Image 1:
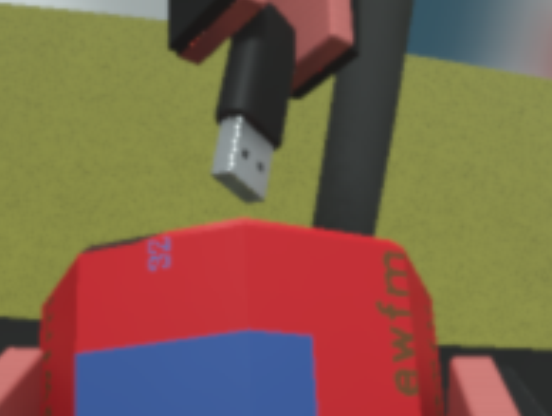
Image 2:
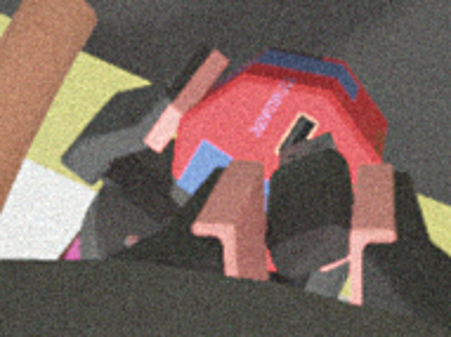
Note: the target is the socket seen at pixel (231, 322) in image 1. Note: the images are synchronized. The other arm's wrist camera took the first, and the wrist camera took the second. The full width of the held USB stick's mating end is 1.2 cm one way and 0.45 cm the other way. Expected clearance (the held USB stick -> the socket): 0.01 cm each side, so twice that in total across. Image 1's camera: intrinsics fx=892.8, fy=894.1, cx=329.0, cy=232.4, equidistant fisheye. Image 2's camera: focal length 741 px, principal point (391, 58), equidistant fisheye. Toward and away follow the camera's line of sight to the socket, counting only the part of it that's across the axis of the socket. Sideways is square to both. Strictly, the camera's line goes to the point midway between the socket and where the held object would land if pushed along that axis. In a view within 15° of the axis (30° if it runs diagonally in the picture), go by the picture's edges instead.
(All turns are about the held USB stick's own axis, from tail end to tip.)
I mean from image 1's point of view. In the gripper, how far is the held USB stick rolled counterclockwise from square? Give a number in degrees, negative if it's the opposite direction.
-23
